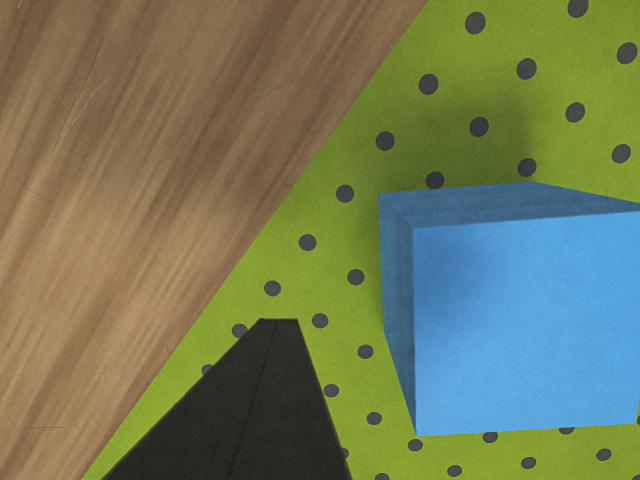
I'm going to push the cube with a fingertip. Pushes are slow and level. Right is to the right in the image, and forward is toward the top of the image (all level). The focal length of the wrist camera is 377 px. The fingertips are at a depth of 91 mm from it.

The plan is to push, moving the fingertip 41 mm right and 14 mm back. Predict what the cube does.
It slides, and turns counterclockwise by about 15° (seen from above).

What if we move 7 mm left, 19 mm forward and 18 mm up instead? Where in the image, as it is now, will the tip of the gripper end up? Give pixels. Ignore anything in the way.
(229, 297)

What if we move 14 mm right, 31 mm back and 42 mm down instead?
(333, 356)

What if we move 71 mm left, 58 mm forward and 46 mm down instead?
(69, 103)
